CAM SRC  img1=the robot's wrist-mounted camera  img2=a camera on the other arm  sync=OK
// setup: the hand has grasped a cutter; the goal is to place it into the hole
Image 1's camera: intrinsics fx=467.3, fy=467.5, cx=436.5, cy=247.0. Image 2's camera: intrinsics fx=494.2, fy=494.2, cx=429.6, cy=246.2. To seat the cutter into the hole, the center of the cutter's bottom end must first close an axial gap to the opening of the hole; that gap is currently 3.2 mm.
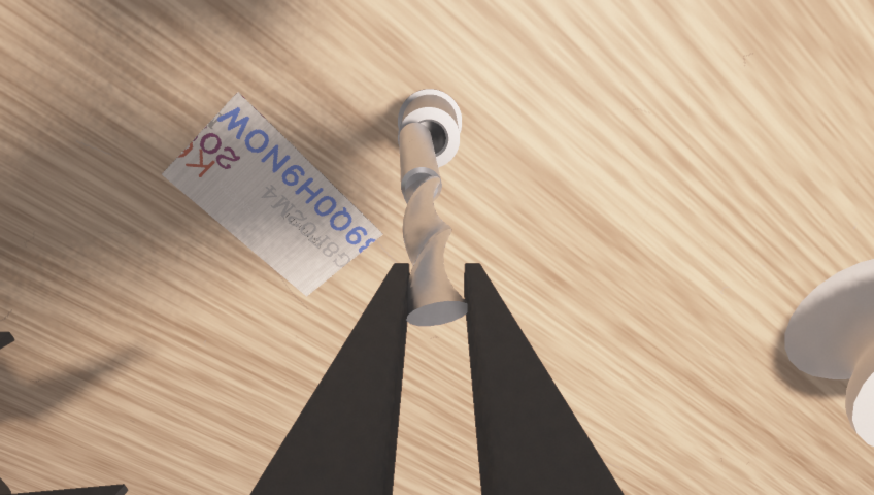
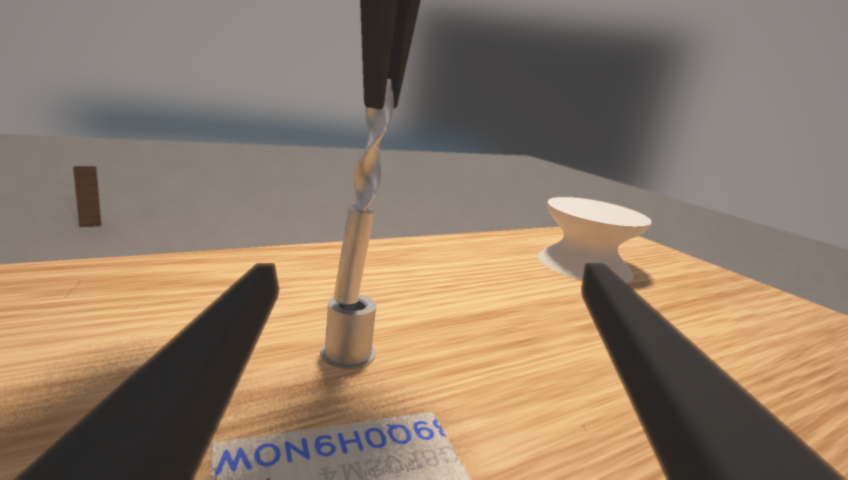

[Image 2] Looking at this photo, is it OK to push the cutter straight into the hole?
Not yet. Swing the cutter's back end 5° to the left and 3° nearer to the camera, pivoting on its leading end. Move the cutter 3.4 mm to the right and 3.8 mm further from the camera. Then slide it straight in.
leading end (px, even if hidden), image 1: [415, 137]
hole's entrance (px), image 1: [428, 139]
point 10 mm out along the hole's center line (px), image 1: [428, 146]
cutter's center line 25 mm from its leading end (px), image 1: [418, 162]
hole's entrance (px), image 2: [352, 303]
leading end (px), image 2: [345, 300]
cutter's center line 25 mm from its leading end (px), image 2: [354, 250]
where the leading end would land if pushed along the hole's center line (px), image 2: [344, 306]
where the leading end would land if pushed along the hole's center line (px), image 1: [415, 135]
